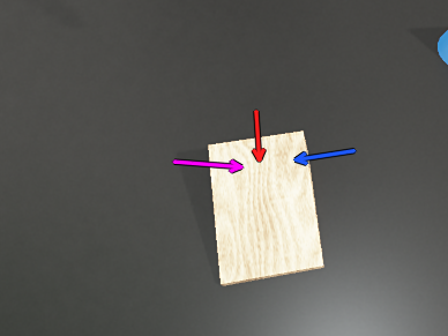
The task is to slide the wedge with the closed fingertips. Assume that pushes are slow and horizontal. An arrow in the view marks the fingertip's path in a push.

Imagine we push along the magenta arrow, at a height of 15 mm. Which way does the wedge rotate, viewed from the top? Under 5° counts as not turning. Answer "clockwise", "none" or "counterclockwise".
clockwise

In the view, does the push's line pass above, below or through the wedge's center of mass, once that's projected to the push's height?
Above it

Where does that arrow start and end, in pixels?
From (174, 161) to (240, 166)
